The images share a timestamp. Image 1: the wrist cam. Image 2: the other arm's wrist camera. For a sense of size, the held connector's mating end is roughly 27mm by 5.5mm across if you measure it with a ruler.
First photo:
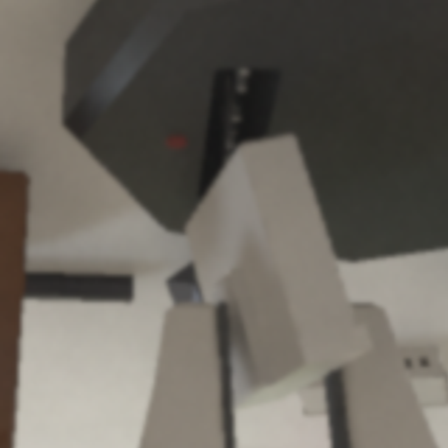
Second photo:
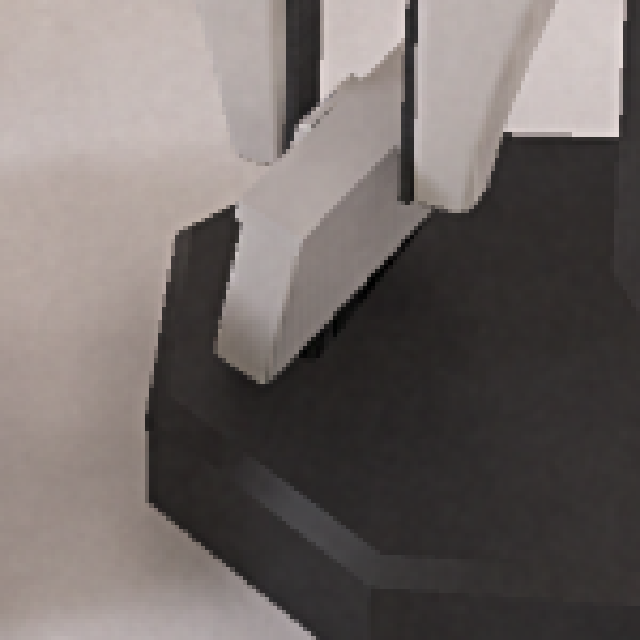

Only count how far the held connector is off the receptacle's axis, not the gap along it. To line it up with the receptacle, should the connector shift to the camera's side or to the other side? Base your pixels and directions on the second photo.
the other side
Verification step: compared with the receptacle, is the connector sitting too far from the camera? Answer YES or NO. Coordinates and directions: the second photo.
NO
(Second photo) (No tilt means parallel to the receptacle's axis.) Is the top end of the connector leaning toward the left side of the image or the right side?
Right side
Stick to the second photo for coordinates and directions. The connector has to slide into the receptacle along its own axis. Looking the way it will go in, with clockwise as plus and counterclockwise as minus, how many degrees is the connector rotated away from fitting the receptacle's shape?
+7°
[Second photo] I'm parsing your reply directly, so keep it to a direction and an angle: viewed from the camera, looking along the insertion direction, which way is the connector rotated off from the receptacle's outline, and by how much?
clockwise 7°
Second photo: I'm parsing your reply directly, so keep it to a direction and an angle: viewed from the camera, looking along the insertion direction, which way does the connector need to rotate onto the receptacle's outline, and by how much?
counterclockwise 7°
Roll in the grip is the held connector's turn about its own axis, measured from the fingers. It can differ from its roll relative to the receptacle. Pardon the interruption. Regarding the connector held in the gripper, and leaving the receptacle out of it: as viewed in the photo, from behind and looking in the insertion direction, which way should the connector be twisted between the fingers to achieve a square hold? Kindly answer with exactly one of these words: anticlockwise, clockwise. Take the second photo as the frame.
anticlockwise
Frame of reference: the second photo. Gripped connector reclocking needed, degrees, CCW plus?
+9°
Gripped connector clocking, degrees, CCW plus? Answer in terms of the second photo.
-9°
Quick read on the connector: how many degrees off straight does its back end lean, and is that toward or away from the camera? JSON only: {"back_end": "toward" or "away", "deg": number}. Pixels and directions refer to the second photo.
{"back_end": "toward", "deg": 13}
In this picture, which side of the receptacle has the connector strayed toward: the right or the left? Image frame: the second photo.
It has strayed toward the left.
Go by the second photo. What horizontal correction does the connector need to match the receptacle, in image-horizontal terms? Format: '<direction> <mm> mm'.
right 2.0 mm
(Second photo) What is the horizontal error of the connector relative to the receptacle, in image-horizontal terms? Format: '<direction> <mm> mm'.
left 2.0 mm
